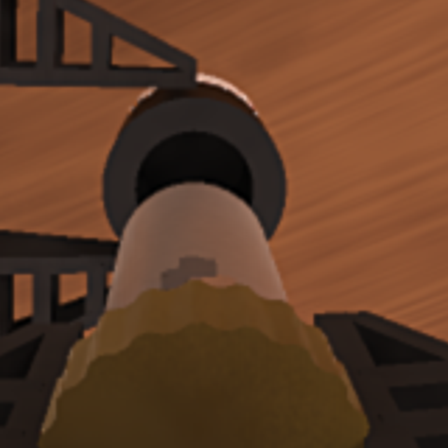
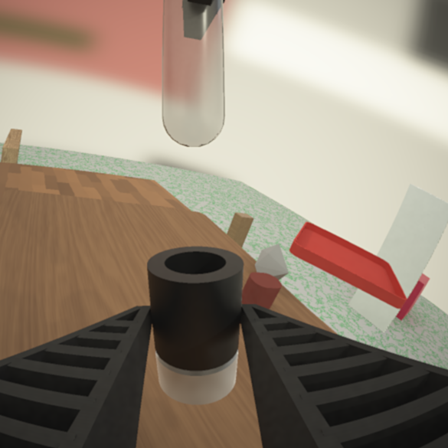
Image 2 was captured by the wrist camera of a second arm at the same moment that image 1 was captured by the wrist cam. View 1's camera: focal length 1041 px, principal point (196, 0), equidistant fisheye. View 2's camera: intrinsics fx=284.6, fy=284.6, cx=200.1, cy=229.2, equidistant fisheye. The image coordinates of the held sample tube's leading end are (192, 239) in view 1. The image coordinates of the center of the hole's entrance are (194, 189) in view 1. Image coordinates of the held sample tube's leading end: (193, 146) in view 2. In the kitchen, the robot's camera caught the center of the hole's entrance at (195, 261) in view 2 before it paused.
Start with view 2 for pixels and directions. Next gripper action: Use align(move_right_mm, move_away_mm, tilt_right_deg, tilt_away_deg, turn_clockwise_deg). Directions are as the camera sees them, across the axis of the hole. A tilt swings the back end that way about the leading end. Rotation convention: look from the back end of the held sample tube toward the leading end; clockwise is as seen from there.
align(0.0, 0.4, 0, 0, 0)
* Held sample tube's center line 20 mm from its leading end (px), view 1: (196, 301)
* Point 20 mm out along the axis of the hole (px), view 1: (196, 227)
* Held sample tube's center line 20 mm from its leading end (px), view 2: (193, 55)
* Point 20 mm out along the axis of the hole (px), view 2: (194, 172)
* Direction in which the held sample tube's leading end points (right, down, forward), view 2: [0.01, 0.97, 0.26]
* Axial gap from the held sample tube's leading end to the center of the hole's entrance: 25.3 mm
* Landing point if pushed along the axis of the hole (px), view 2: (195, 262)
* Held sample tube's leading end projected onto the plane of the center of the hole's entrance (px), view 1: (191, 189)
